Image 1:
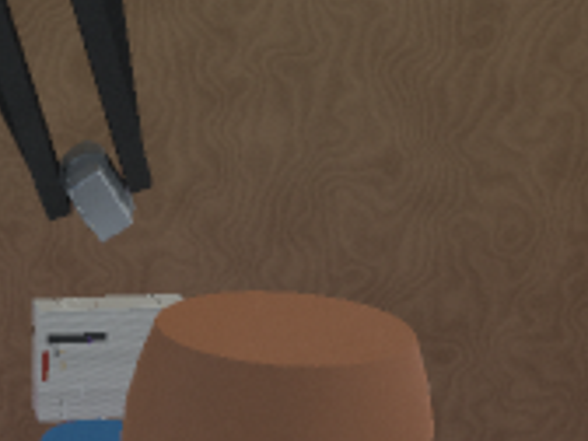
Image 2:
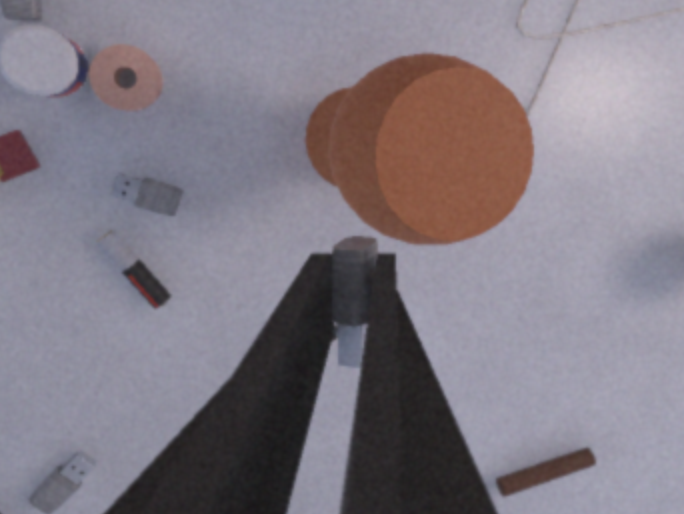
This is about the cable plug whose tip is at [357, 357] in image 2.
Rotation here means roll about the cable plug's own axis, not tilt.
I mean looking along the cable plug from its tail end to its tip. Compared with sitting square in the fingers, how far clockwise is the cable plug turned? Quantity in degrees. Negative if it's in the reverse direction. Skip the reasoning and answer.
15
